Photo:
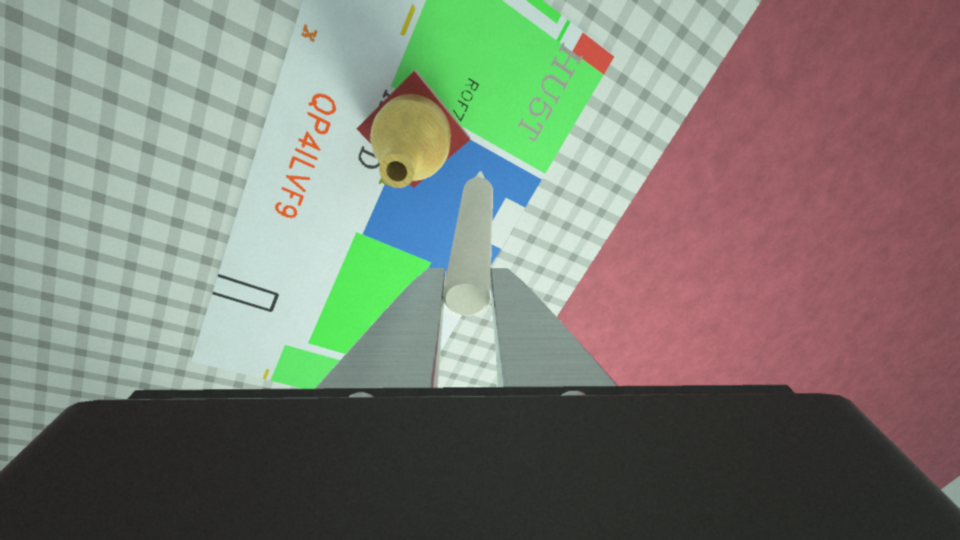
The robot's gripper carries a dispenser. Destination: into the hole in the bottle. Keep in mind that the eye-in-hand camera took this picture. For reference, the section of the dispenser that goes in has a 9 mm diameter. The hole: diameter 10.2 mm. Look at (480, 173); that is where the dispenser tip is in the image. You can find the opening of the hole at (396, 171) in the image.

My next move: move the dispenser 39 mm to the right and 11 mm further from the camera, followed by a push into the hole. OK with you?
No. That move goes the wrong way. Tilt the dispenser's tail end 4° to the right, pivoting on its tip. Move the dispenser 39 mm to the left and 11 mm further from the camera. Then push it straight in.
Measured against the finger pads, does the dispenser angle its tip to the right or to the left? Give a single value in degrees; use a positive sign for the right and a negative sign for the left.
4
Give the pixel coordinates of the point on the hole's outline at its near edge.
(398, 161)
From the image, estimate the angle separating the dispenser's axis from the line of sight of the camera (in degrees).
20
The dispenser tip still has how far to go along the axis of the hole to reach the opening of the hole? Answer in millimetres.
7 mm
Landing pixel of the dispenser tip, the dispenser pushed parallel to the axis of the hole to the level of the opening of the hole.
(479, 168)
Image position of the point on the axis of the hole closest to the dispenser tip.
(394, 176)
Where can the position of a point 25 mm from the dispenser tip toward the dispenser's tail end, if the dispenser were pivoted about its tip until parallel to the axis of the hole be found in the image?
(482, 194)
